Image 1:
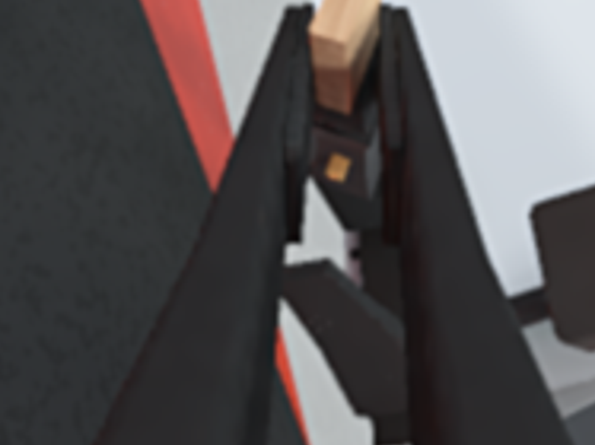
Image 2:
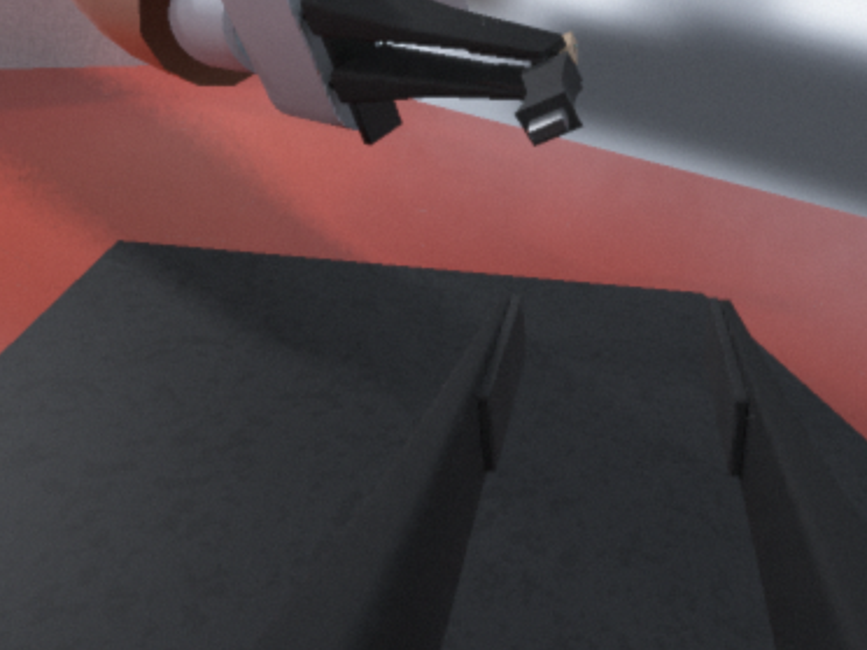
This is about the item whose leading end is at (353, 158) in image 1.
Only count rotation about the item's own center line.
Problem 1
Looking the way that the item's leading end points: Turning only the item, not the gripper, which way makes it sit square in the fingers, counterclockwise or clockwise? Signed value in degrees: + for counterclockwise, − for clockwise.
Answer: 18.9
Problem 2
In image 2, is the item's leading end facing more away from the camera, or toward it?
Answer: Toward
